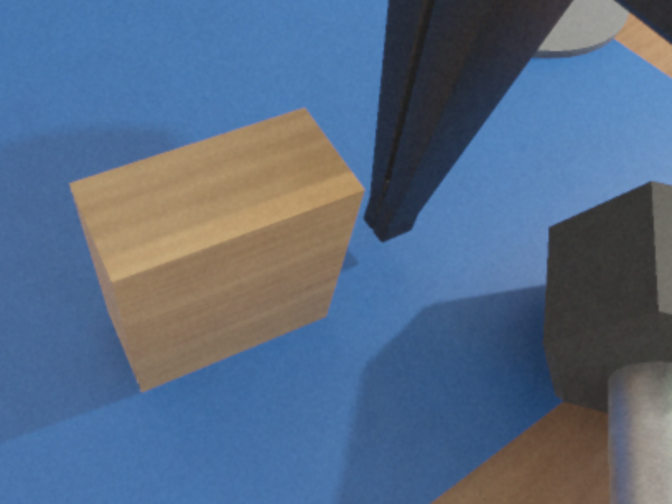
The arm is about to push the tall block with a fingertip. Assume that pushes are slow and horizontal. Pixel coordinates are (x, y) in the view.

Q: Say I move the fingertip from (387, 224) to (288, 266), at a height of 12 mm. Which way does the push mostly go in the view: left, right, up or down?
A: left

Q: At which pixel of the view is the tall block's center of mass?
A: (217, 260)

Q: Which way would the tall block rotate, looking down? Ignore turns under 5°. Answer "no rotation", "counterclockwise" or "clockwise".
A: no rotation
